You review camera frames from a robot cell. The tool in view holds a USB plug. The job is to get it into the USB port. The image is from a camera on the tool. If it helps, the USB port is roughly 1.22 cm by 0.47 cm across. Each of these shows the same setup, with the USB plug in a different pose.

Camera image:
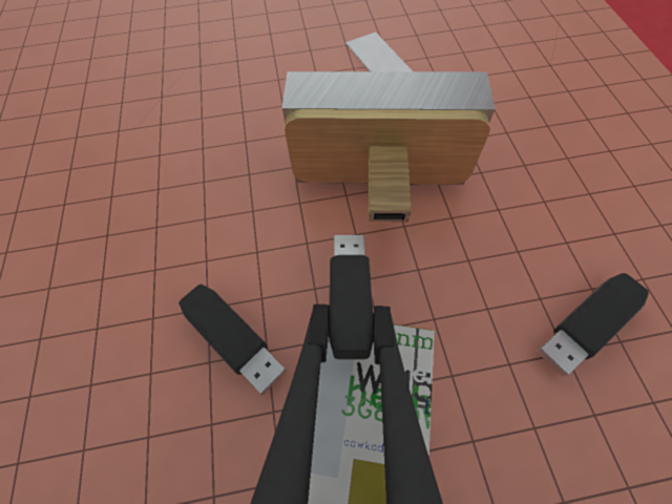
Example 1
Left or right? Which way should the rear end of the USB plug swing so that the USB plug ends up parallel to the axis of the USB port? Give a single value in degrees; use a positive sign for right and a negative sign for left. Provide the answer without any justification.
-3

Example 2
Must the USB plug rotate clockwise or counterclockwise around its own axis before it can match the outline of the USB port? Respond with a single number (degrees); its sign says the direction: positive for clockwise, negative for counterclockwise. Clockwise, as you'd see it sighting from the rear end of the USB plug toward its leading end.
0

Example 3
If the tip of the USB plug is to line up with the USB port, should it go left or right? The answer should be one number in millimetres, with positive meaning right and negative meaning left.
15.9

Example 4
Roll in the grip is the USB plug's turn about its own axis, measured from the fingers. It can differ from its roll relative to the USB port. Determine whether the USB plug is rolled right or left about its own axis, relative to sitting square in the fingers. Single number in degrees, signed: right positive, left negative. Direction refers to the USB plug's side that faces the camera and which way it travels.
0

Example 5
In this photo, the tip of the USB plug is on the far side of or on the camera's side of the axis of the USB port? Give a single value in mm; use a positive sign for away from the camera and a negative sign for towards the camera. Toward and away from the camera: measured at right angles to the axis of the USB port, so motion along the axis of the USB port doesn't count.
9.8
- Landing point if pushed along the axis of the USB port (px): (349, 230)
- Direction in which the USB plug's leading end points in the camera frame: [0.00, -0.78, 0.62]
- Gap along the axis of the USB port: 3.9 mm

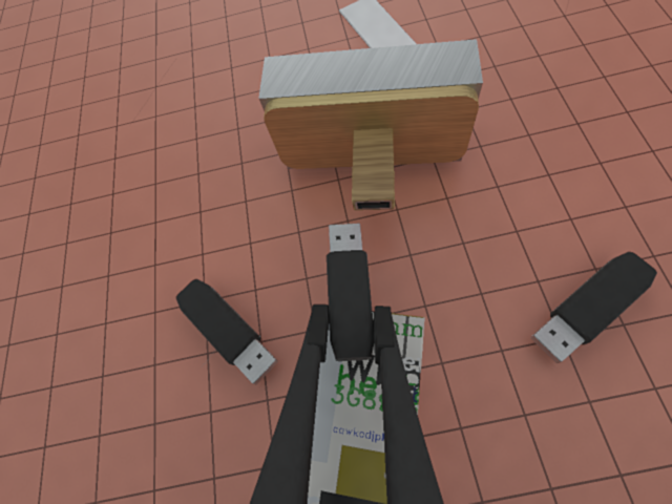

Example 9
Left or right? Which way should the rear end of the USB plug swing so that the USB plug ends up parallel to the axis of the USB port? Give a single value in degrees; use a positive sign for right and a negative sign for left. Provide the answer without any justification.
-5

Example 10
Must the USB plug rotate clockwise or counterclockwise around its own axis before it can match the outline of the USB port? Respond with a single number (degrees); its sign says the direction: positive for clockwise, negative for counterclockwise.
-6

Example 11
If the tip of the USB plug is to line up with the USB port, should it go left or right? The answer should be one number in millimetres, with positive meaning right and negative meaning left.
10.8

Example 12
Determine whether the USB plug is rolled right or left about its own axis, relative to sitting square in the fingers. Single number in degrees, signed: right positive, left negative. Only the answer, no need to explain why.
0

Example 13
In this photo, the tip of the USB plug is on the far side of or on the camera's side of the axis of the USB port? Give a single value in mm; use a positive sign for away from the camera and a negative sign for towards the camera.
6.1
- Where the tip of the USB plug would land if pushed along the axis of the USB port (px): (344, 212)
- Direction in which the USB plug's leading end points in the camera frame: [-0.05, -0.92, 0.39]
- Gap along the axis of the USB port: 6.0 mm

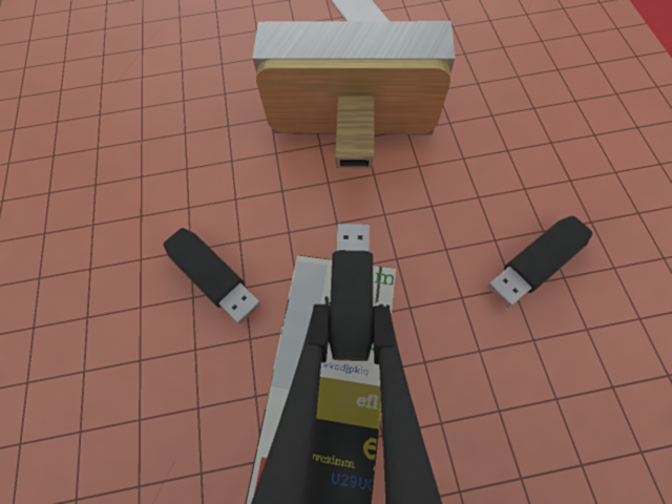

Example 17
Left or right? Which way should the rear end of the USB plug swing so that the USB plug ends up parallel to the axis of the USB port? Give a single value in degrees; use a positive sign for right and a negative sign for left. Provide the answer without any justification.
0

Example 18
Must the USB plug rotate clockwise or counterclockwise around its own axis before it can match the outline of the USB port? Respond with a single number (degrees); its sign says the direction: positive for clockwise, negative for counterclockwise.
0

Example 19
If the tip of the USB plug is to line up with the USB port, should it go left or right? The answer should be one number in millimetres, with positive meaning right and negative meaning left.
0.0

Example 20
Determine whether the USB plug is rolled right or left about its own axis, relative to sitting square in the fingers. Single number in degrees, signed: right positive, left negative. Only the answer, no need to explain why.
0

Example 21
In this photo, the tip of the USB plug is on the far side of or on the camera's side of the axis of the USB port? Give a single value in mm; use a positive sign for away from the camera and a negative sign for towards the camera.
0.0
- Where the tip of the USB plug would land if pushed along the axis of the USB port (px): (354, 163)
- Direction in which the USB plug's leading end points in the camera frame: [0.04, -0.92, 0.39]
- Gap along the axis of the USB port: 29.2 mm

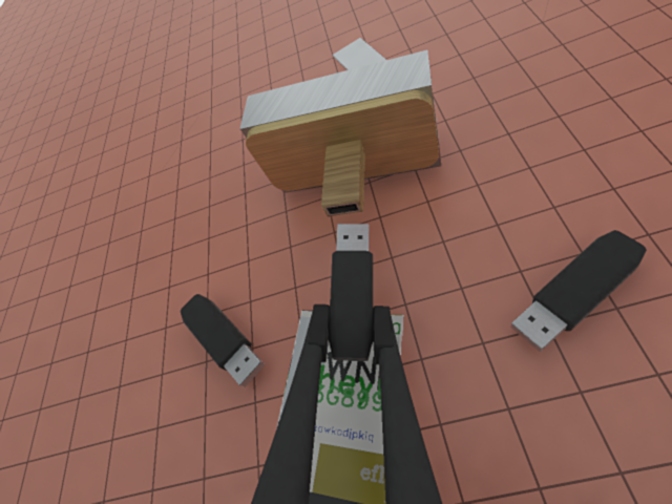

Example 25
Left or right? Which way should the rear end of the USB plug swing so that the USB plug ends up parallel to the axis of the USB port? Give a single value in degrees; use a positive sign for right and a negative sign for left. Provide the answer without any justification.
-1

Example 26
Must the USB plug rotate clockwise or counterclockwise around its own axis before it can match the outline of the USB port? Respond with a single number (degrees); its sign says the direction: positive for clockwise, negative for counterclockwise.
-15

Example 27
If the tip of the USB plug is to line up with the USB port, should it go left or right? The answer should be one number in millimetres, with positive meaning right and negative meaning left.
-4.5

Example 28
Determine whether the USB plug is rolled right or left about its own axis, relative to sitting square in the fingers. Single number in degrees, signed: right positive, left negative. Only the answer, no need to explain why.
-1

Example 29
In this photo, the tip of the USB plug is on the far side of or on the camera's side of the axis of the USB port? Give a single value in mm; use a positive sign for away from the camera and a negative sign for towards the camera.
-1.3
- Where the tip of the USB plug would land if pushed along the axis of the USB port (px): (353, 207)
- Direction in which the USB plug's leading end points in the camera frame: [0.04, -0.92, 0.39]
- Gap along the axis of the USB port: 8.9 mm

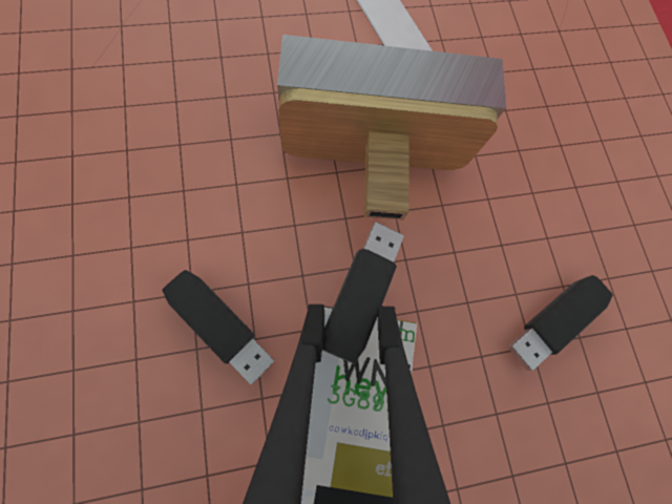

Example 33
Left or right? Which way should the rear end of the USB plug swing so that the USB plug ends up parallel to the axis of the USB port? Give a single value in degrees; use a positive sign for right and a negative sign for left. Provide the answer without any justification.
19

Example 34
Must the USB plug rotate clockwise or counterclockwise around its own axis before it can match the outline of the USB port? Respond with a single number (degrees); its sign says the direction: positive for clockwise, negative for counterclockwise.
-8

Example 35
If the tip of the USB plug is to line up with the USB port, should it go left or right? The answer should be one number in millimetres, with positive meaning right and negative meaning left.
-0.9

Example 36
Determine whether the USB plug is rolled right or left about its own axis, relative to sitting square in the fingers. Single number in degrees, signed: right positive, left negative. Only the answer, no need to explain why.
16

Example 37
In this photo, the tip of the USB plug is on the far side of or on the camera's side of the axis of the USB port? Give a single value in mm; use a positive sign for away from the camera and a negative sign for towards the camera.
2.2
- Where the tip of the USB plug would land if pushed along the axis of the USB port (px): (388, 217)
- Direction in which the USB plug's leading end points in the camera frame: [0.39, -0.88, 0.29]
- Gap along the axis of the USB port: 5.2 mm

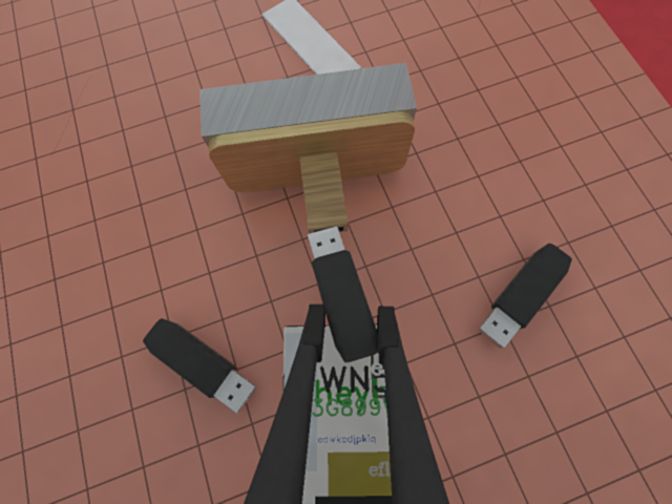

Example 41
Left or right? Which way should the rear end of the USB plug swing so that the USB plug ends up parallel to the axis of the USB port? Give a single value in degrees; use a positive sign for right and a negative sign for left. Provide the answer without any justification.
-9

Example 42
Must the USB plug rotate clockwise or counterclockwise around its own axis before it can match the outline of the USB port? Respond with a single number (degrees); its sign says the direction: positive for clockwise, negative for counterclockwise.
0

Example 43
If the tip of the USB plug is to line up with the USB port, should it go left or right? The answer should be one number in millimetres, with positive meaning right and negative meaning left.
2.5

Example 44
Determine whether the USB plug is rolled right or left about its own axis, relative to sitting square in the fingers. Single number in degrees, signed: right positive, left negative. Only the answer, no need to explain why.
-2

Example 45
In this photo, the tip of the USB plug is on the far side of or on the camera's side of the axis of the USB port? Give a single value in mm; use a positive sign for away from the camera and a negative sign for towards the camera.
-1.8
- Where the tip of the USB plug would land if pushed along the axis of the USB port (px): (322, 229)
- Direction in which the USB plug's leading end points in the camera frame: [-0.27, -0.85, 0.45]
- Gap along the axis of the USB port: 1.3 mm

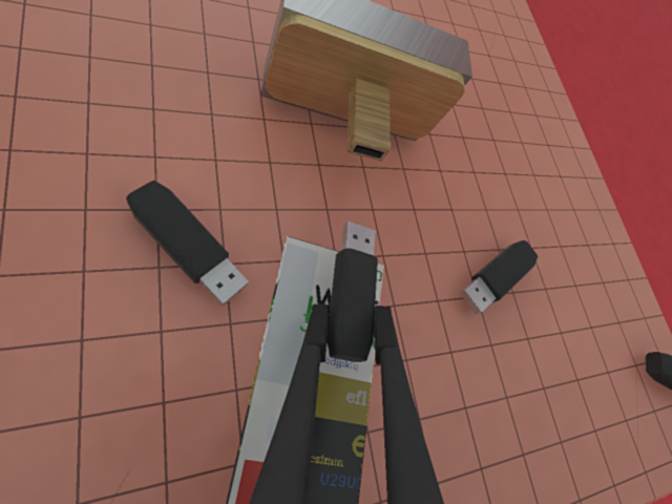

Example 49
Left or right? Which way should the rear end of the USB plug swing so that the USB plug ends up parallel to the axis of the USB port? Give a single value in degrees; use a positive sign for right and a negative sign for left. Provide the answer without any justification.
4

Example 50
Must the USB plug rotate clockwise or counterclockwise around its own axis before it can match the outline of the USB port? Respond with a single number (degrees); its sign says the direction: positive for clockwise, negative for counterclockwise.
-7

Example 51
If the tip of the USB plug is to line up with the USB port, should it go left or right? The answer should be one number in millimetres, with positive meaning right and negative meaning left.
3.3

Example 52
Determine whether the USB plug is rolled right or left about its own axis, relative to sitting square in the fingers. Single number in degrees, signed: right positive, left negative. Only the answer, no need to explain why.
29

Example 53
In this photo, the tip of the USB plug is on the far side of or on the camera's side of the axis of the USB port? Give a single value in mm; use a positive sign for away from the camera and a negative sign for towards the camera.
7.2
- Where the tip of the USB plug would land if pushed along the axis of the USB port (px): (360, 162)
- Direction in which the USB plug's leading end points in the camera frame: [0.10, -0.91, 0.41]
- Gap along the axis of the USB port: 30.2 mm

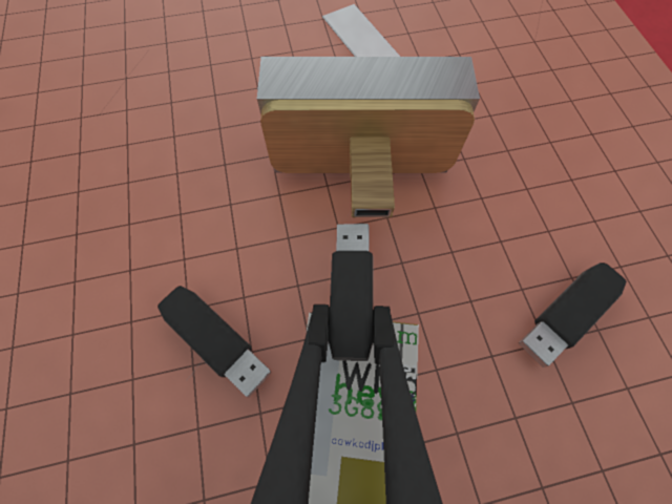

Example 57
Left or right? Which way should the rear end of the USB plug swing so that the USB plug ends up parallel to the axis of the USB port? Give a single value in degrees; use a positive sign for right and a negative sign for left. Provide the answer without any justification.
2

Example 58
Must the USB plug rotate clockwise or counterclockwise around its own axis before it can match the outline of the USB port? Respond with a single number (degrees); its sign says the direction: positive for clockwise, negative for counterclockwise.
6

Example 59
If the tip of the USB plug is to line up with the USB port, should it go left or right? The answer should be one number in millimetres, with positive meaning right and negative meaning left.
7.5

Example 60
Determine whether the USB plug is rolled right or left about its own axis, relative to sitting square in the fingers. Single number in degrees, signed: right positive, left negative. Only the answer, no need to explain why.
-4

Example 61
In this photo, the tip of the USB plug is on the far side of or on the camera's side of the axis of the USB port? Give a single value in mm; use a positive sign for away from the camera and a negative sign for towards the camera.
4.9
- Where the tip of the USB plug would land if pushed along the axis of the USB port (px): (353, 219)
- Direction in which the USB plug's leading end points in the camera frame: [0.04, -0.92, 0.39]
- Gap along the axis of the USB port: 2.8 mm
